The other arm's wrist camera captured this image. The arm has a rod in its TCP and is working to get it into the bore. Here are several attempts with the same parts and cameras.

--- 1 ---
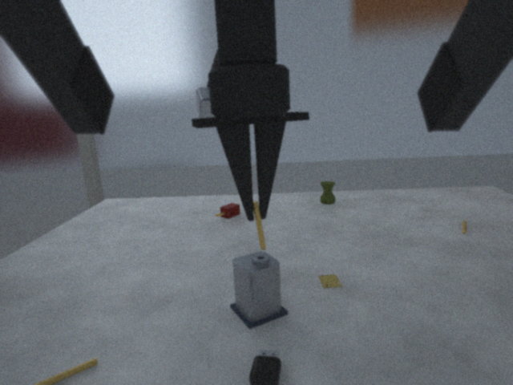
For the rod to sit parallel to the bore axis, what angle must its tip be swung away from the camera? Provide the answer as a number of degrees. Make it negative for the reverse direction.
+4
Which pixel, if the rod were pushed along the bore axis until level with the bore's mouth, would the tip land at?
[264, 257]

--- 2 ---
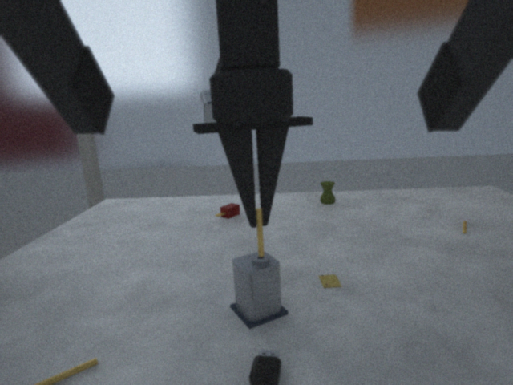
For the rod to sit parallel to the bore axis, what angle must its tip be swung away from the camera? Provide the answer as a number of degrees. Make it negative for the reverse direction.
0
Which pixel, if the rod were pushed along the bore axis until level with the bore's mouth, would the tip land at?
[261, 259]

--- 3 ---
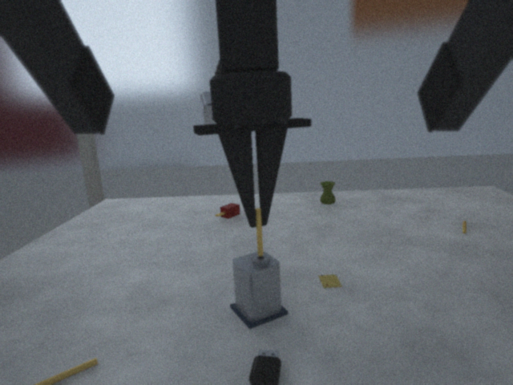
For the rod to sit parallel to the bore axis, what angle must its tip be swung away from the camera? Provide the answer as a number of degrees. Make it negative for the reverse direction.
0
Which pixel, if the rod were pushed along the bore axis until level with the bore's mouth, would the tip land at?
[260, 257]

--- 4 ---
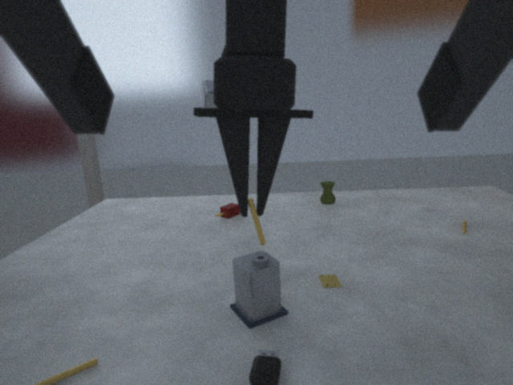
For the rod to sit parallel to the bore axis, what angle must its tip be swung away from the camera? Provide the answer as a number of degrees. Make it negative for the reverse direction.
-2
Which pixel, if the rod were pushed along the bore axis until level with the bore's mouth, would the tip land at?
[264, 258]

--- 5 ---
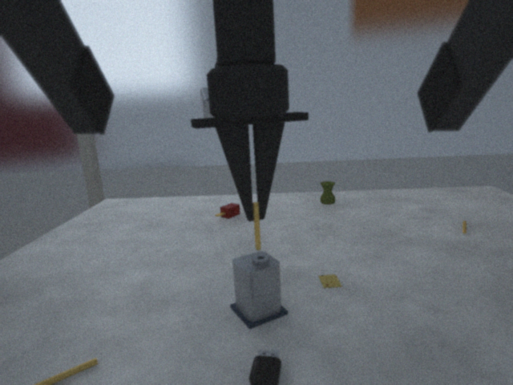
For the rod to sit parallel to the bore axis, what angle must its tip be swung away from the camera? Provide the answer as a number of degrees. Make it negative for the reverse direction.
0
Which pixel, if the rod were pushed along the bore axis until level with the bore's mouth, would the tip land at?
[258, 256]

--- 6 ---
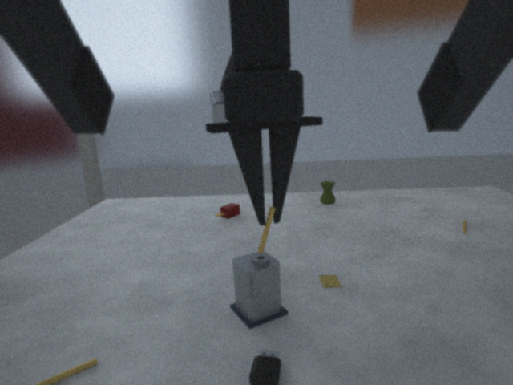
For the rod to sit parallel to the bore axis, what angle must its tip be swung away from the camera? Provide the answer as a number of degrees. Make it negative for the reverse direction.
+1
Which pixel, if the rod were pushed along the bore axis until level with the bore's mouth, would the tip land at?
[260, 257]

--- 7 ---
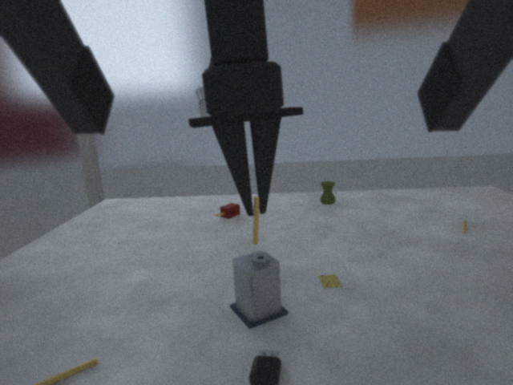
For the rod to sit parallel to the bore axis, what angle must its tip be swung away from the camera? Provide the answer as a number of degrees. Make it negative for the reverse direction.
+1
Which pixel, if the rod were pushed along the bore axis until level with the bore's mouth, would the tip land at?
[255, 253]

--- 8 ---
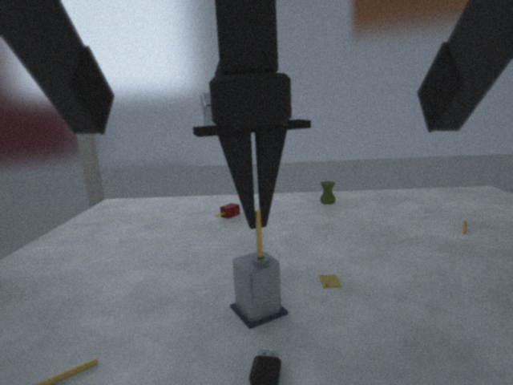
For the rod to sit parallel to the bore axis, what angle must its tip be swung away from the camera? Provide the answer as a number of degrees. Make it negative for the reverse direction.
0
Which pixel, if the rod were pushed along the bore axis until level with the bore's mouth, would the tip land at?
[260, 257]
